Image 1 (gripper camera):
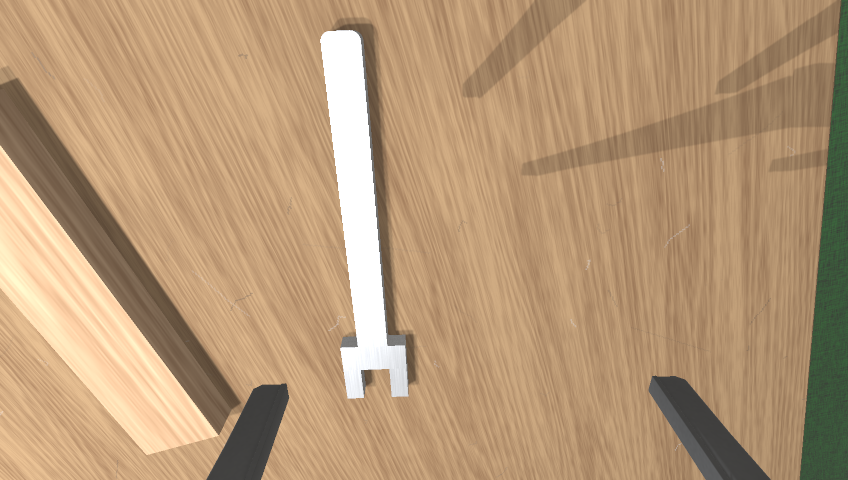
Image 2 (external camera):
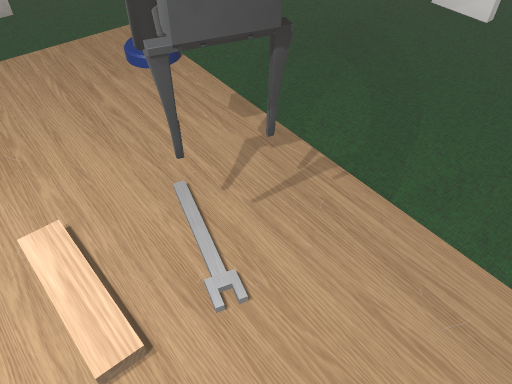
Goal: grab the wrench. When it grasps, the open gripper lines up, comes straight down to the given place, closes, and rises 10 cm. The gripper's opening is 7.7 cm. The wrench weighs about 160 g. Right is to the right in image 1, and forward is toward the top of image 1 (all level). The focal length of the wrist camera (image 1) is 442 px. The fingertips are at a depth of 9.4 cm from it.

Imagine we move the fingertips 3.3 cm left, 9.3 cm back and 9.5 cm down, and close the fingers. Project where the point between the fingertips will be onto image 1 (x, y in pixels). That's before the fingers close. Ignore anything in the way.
(374, 390)

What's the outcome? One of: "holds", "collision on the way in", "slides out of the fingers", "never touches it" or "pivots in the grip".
holds

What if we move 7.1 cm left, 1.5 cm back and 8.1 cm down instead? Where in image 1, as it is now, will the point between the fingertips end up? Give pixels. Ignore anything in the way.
(262, 266)

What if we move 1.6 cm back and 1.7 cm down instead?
(458, 385)

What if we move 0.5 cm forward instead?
(470, 368)

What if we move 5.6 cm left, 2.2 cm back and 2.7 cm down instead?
(262, 378)

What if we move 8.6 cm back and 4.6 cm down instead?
(446, 467)

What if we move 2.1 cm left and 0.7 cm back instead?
(373, 410)
